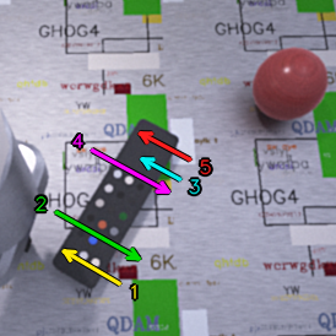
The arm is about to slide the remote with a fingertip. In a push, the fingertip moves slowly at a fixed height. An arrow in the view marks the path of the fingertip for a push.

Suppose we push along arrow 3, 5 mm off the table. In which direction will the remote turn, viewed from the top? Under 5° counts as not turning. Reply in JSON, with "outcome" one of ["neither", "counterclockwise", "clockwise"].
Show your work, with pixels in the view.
The push goes from [179, 179] to [142, 159].
In the view, it goes mostly left.
The center of mass is at [117, 201].
The push's line passes above the center of mass.
Pushing left, above the center of mass, turns it counterclockwise.
Answer: {"outcome": "counterclockwise"}
